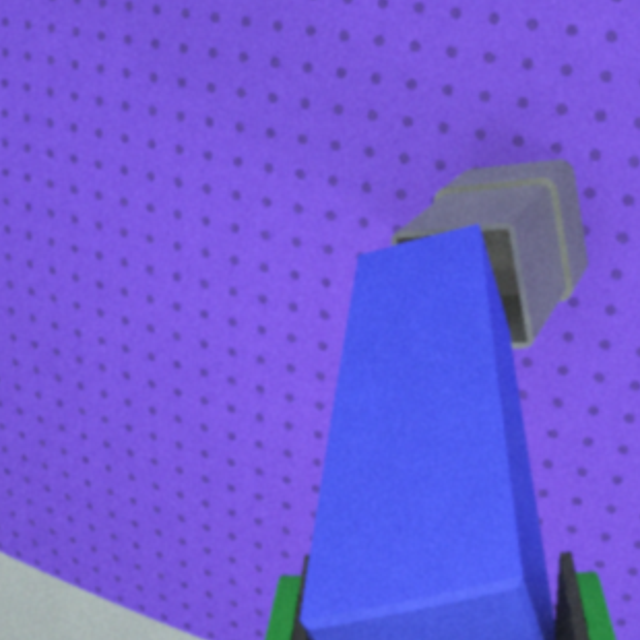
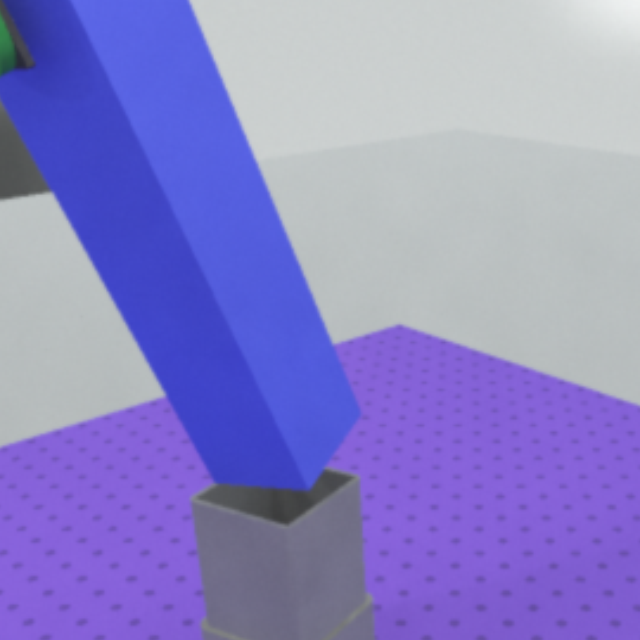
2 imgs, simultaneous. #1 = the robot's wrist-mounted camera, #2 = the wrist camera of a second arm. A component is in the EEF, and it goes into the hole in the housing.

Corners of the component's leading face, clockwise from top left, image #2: (273, 416), (358, 419), (309, 490), (221, 483)
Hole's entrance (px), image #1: (461, 290)
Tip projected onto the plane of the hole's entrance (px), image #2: (293, 485)
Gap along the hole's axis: 11 mm

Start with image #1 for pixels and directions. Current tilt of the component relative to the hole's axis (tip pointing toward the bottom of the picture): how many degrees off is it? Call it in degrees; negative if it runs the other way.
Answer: -5

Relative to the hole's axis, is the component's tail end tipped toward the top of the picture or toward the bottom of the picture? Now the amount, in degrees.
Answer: Down, 5 degrees
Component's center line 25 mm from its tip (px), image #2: (254, 377)
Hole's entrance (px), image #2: (276, 487)

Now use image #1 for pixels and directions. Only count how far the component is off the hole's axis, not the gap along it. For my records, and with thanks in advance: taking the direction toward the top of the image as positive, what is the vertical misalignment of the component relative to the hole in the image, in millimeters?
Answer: +3 mm
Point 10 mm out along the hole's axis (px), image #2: (273, 454)
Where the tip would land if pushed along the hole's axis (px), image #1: (448, 278)

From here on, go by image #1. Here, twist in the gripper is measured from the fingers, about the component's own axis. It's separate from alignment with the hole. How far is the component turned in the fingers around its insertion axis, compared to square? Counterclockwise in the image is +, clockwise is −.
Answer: 15°

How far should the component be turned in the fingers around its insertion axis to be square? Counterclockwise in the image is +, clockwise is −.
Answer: -15°
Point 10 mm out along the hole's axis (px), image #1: (449, 303)

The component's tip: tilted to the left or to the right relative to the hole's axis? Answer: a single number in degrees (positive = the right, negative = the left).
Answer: -19

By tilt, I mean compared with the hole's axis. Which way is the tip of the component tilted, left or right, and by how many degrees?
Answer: Left, 19 degrees
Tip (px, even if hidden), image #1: (435, 292)
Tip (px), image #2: (290, 450)

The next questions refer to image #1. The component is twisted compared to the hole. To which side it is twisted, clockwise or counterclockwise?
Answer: Counterclockwise

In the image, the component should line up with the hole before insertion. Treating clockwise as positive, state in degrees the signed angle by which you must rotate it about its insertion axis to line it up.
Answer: +4°
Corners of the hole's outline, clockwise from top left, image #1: (396, 238), (508, 228), (527, 342), (417, 347)

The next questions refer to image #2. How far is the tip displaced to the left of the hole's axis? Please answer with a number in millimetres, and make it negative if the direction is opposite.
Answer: -5

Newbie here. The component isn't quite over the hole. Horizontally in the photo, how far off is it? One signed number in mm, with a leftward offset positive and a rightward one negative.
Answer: -5 mm
